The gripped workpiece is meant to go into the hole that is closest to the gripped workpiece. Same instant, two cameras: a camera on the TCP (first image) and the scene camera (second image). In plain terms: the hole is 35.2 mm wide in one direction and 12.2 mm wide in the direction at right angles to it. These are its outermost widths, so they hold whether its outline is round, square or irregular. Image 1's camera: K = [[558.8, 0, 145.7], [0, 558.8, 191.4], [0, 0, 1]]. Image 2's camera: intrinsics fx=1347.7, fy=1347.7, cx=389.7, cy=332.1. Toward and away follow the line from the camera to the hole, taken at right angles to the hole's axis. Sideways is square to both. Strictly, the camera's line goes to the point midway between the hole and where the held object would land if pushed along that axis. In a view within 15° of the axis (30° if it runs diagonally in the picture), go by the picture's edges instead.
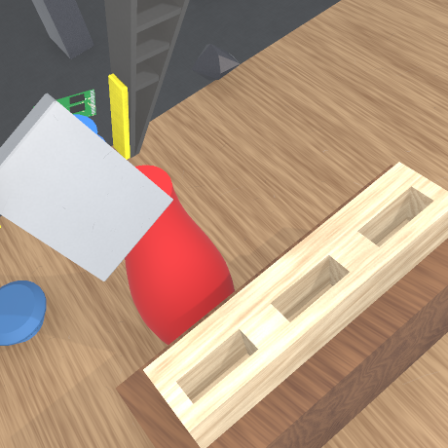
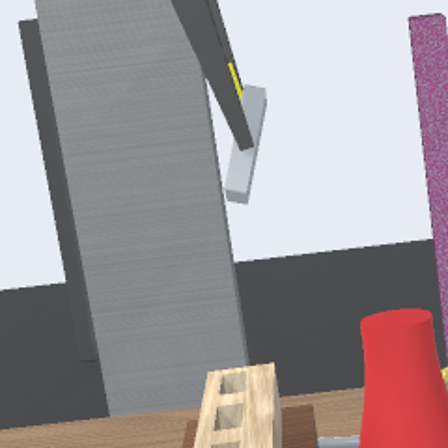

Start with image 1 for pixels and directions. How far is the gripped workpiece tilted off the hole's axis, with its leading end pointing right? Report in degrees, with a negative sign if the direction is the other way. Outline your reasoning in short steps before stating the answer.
Leading end at (133, 234)
30 mm back along its center line: (64, 183)
If it were straight, that would be at (102, 175)
The difference has a component of 39.3 px left
At about 3.55 px/mm, that's 39.3 / 3.55 = 11.1 mm
Its rear end leans asin(11.1 / 30) = 22° that way, so its leading end points right
So: 22

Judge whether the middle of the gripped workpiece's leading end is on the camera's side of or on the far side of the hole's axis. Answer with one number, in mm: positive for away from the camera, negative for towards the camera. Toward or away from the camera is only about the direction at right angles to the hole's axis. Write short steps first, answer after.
Image 1: leading end at (133, 234), hole at (217, 365)
Image 2: leading end at (236, 197), hole at (233, 382)
Let g be the gap along the axis, d the offset away from image 1's camera, and s the offset to the right in image 1
s ≈ -6.3 mm
In image 1 it looks 46.3 mm out along the axis: 0.39 g + 0.92 d + 0.03 s = 46.3
In image 2 it looks 85.4 mm out along the axis: 0.96 g - 0.08 d - 0.26 s = 85.4
Solving: g = 88.3 mm, d = 13.1 mm
So: 13.1

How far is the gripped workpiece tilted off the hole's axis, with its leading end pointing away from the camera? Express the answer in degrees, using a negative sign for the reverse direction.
-14

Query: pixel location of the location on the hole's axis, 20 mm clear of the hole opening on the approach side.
(208, 346)

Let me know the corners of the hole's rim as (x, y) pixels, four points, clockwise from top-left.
(175, 381), (239, 328), (258, 349), (193, 404)

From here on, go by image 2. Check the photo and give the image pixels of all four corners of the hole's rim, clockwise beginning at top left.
(222, 374), (246, 371), (244, 391), (219, 395)

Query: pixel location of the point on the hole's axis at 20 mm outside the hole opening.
(227, 343)

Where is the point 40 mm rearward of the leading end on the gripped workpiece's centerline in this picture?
(252, 114)

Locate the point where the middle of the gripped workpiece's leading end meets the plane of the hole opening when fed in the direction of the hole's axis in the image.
(263, 377)

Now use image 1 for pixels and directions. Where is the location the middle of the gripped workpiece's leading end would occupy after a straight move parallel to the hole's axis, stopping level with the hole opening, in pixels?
(190, 345)

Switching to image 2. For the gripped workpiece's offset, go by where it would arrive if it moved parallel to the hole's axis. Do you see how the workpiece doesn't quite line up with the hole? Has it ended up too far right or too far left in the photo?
It's ended up too far right.

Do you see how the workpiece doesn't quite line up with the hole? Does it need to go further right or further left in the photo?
It needs to go further left.
